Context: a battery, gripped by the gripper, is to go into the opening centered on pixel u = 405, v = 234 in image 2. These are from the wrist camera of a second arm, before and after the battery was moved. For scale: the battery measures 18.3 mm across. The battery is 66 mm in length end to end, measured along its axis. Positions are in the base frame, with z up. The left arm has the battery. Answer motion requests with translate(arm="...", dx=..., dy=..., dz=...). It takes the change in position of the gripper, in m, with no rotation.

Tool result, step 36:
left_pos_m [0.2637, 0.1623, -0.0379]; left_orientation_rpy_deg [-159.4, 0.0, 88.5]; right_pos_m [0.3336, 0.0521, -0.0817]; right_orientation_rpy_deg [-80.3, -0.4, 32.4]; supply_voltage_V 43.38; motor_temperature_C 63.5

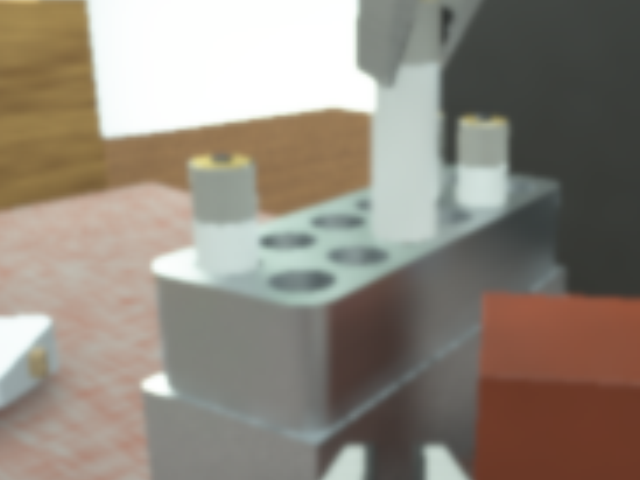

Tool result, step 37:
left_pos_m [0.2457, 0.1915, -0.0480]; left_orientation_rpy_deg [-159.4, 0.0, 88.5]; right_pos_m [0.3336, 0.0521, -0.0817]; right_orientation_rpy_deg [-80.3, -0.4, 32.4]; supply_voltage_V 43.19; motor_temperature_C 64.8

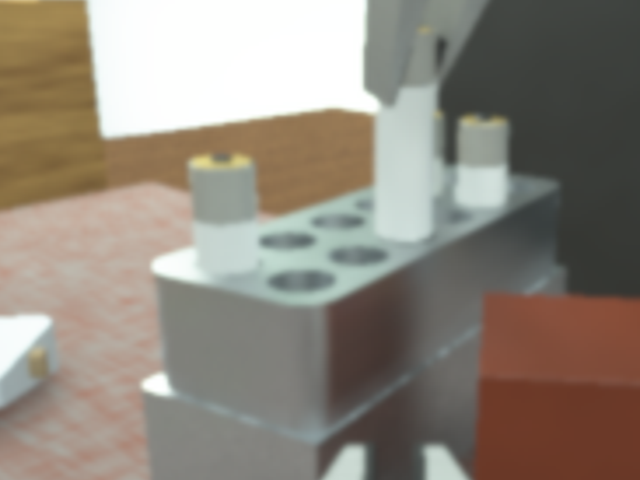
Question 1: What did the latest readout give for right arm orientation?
[-80.3, -0.4, 32.4]
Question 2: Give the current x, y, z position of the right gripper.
[0.3336, 0.0521, -0.0817]
